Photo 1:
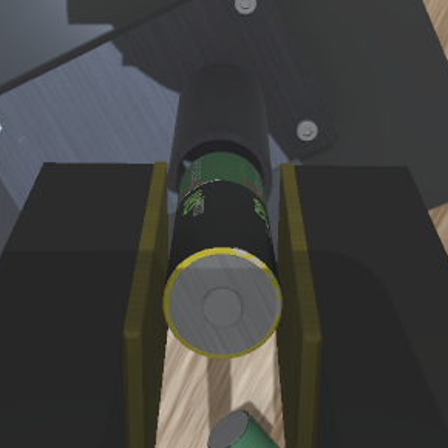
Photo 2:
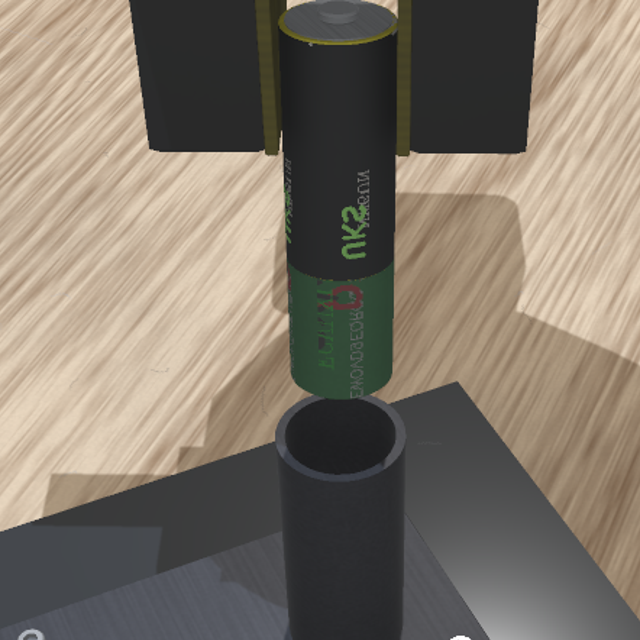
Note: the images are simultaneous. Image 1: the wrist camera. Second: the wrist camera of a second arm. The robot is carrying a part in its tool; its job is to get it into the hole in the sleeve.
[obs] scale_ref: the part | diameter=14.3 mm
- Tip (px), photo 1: [221, 192]
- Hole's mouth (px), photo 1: [219, 181]
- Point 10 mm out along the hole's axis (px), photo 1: [219, 204]
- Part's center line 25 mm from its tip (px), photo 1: [221, 239]
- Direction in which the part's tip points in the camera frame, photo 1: [0.05, -0.26, 0.96]
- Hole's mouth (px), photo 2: [340, 434]
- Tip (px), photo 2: [341, 372]
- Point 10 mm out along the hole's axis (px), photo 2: [338, 382]
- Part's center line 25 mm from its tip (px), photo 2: [340, 210]
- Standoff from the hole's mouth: 9.9 mm
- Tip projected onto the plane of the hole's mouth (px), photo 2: [343, 424]
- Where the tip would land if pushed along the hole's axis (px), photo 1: [221, 170]

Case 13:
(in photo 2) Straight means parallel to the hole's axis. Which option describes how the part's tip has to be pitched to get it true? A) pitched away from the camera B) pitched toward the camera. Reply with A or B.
A

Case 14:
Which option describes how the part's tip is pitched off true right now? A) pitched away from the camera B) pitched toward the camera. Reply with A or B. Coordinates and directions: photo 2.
B

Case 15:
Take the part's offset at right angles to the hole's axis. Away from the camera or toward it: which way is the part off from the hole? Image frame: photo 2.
away

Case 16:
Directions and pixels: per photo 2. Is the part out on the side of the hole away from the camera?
Yes

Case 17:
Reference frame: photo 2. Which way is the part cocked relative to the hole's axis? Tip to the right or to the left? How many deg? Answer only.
0.9 degrees left
